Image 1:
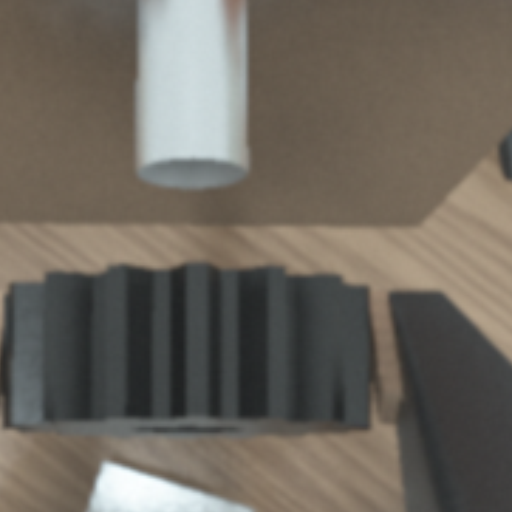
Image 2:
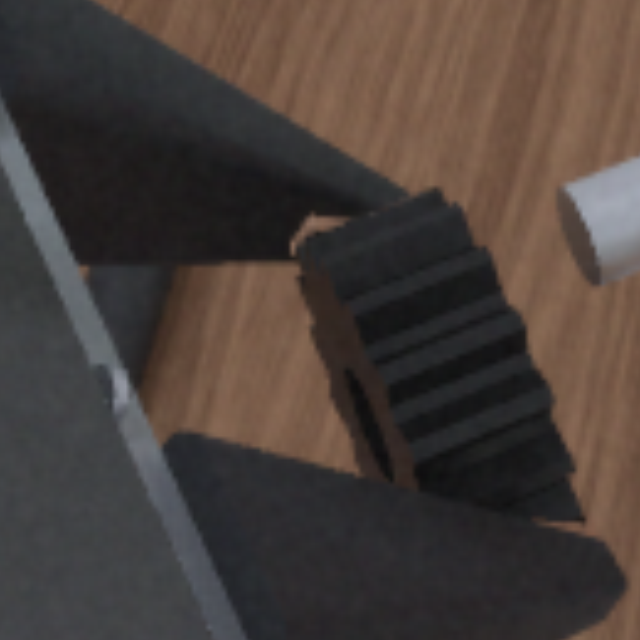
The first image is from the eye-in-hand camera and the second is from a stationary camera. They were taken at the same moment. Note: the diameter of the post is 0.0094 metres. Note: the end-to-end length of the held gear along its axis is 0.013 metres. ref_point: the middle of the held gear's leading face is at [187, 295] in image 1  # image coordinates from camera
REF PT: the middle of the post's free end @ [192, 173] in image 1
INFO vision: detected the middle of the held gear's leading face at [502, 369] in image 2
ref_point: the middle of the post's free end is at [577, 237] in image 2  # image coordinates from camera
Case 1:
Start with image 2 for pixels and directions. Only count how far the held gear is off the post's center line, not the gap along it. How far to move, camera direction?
12 mm toward the camera.
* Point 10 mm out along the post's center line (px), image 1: [192, 287]
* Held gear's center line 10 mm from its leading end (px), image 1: [187, 398]
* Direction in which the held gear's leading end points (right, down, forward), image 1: [0.00, -1.00, 0.10]
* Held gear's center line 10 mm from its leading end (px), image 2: [400, 412]
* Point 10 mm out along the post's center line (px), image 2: [473, 278]
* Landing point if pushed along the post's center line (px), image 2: [583, 336]
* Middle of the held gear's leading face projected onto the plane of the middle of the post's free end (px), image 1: [187, 214]
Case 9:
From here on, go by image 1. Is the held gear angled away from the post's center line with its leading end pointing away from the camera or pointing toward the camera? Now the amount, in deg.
Toward, 1 deg
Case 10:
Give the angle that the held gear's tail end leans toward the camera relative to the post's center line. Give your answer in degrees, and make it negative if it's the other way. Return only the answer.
-1
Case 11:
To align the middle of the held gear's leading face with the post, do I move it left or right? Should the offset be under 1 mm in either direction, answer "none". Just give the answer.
none
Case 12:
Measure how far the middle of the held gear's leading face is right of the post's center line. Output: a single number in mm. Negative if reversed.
0
